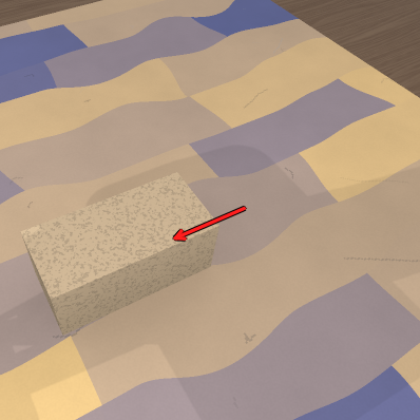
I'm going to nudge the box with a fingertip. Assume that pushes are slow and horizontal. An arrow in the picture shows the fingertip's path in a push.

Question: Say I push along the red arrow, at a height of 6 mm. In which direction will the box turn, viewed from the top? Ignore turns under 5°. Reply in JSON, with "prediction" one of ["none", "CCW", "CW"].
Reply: {"prediction": "none"}

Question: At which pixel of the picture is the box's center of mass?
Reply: (122, 250)

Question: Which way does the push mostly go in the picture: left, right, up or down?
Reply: left

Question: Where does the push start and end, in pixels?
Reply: From (244, 208) to (175, 238)
